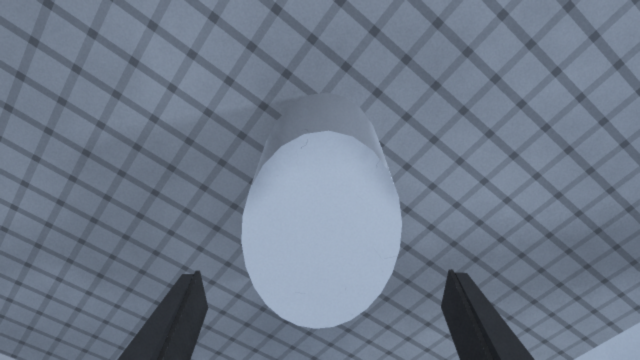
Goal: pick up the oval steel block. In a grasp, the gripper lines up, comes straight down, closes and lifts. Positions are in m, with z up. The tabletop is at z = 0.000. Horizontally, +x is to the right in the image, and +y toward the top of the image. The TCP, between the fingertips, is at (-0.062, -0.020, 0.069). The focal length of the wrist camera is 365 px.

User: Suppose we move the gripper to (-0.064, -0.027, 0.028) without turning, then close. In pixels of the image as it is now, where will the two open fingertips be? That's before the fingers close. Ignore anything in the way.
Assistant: (233, 223) and (404, 222)

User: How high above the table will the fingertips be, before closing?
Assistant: 0.028 m

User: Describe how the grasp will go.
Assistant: It's held firmly, and lifts cleanly.
